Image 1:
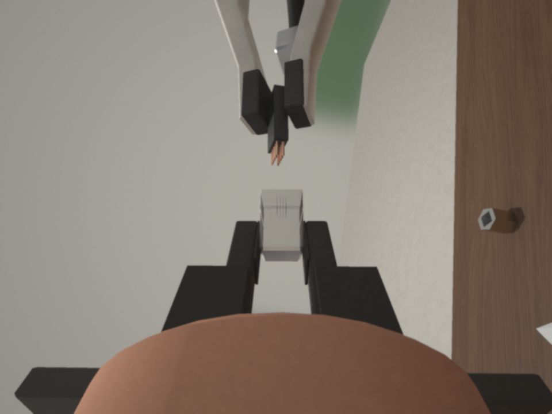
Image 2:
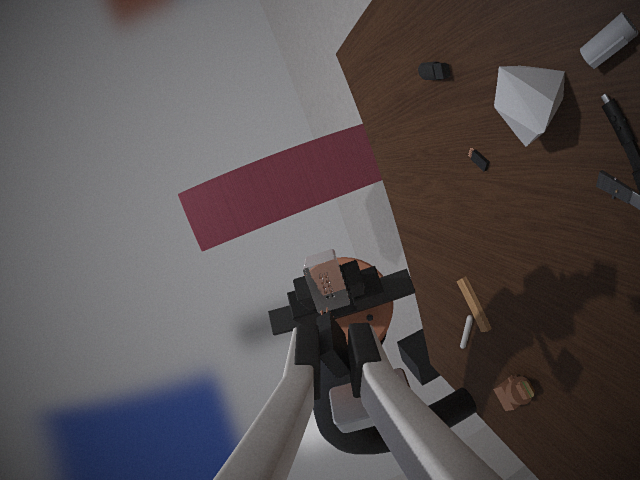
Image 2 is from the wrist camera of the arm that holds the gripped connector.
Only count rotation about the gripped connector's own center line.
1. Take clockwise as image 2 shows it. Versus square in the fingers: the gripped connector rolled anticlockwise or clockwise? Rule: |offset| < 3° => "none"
Anticlockwise
